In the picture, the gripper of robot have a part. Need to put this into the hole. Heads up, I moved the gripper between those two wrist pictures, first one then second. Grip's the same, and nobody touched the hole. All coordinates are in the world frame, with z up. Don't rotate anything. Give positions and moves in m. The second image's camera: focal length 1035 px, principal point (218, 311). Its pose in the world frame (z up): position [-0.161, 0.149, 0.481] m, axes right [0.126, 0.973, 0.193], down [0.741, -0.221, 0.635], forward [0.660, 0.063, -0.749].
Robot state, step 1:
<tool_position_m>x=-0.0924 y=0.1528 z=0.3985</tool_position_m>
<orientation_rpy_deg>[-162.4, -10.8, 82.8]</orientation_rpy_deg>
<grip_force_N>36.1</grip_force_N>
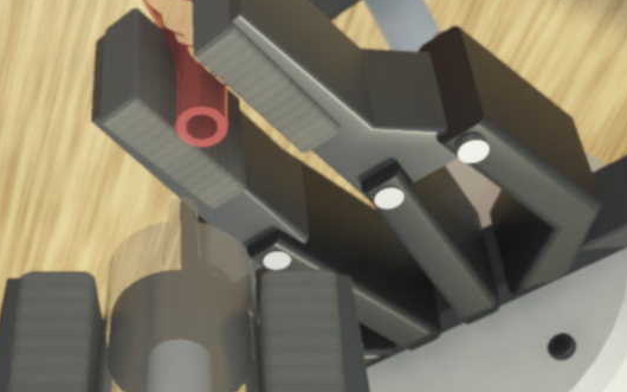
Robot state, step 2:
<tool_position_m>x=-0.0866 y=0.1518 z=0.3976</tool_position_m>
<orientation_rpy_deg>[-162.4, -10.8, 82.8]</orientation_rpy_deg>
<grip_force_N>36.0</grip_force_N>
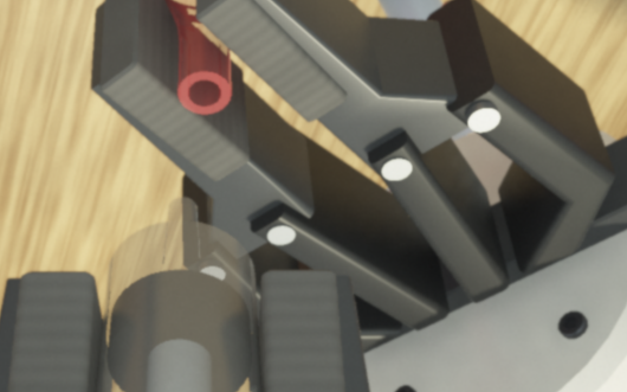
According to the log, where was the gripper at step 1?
x=-0.0924 y=0.1528 z=0.3985

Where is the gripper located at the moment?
x=-0.0866 y=0.1518 z=0.3976

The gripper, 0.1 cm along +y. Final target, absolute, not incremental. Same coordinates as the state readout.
x=-0.0866 y=0.1528 z=0.3976
